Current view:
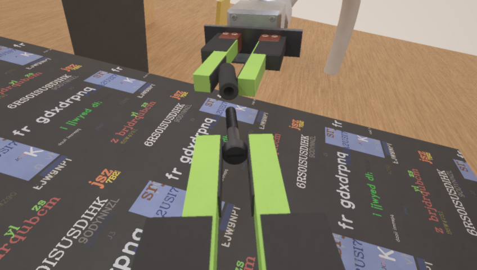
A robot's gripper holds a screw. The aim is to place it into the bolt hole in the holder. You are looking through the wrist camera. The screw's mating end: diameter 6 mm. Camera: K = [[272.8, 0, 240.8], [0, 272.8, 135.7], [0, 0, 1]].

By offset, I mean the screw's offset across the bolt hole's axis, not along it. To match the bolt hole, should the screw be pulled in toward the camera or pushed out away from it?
Pulled in
